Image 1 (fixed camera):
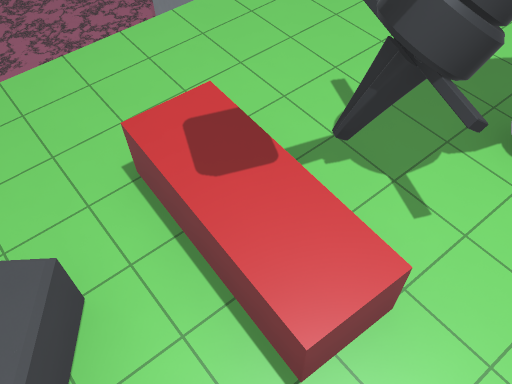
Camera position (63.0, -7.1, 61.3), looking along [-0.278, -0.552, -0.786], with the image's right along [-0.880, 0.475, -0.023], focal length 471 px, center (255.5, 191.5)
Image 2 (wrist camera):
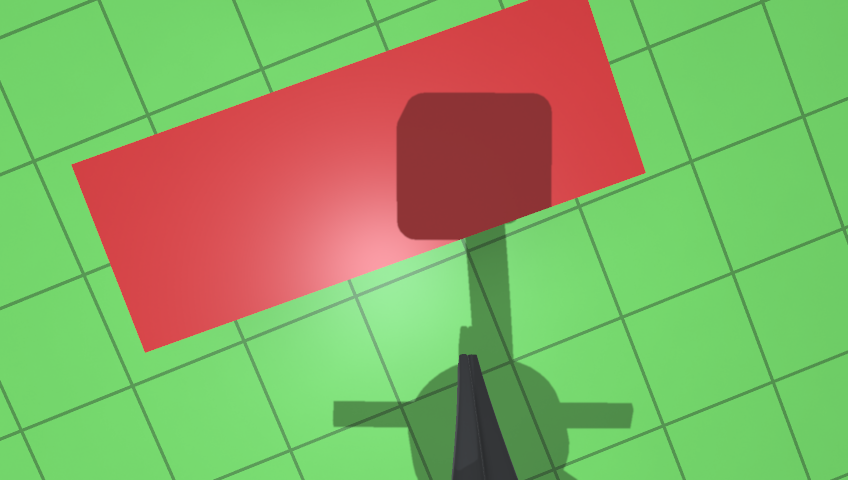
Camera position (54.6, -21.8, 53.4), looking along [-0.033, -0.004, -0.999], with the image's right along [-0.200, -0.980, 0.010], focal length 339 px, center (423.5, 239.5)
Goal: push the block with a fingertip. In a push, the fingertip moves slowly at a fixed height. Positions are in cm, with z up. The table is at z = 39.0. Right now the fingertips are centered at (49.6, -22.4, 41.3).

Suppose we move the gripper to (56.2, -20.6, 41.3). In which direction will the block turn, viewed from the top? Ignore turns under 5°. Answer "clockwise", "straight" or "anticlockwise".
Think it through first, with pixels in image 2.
The push goes from (466, 361) to (379, 190).
In image 2, it goes mostly up.
The center of mass is at (371, 179).
The push's line passes through the center of mass.
Pushing up, through the center of mass, slides it with almost no turn.
Answer: straight

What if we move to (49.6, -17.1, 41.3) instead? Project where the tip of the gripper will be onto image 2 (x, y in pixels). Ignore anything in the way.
(322, 390)

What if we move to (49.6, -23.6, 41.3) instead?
(498, 354)
